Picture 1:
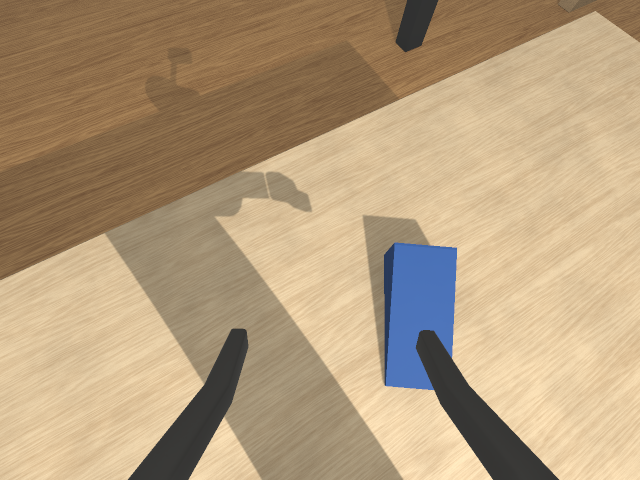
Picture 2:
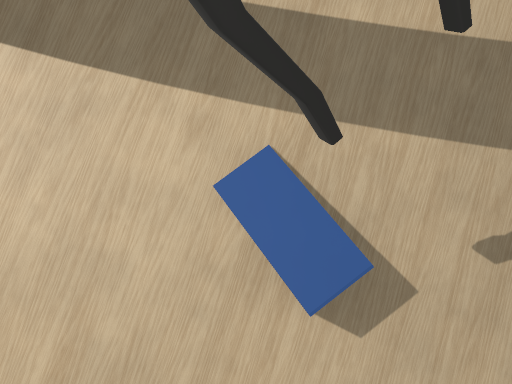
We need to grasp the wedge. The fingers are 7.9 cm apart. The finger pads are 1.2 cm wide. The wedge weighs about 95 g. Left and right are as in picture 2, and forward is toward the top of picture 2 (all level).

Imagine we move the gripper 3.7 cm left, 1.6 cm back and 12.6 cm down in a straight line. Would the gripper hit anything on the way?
Yes
